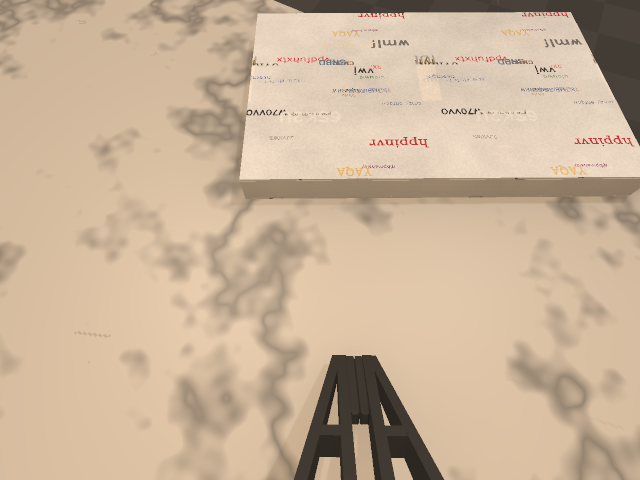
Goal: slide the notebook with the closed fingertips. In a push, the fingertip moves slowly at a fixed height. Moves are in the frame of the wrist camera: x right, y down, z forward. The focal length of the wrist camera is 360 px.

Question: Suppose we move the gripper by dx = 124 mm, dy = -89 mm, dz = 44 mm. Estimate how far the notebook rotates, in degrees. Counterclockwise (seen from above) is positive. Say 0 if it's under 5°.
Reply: 19
